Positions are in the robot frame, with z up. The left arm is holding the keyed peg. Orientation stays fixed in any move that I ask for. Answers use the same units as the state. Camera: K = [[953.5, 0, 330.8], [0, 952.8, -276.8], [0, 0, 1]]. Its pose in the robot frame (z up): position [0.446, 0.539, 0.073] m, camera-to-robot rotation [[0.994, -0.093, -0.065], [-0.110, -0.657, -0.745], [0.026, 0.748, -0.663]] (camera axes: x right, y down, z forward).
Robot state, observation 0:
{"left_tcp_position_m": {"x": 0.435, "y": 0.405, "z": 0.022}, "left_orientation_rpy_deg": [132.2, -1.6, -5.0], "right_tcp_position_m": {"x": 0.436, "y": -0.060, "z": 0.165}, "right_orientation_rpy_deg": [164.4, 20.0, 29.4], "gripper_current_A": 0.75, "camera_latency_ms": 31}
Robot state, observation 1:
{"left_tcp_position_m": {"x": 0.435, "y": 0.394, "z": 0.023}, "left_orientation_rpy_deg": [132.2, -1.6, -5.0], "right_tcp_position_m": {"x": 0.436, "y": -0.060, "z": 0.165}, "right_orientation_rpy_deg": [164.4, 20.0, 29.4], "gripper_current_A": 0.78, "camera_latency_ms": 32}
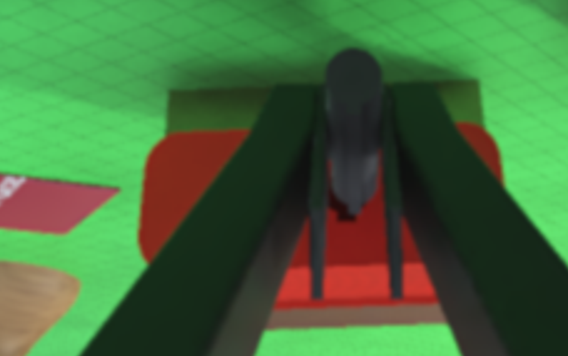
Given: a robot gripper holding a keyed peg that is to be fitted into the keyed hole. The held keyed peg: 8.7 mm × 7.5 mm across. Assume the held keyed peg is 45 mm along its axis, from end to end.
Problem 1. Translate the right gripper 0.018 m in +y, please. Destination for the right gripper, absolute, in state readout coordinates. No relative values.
{"x": 0.436, "y": -0.042, "z": 0.165}

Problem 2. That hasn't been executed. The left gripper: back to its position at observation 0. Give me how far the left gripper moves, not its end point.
{"x": 0.000, "y": 0.011, "z": -0.001}

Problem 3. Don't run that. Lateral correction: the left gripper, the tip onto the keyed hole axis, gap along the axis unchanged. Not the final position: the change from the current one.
{"x": -0.002, "y": 0.000, "z": 0.000}
